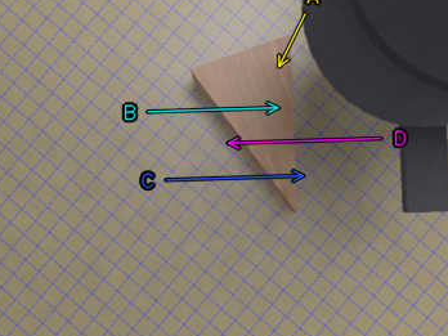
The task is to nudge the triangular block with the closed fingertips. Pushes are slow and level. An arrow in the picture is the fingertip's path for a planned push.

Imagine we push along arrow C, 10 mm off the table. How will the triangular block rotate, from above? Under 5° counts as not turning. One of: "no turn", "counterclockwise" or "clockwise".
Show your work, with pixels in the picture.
The push goes from (166, 179) to (303, 175).
In the picture, it goes mostly right.
The center of mass is at (257, 108).
The push's line passes below the center of mass.
Pushing right, below the center of mass, turns it counterclockwise.
Answer: counterclockwise
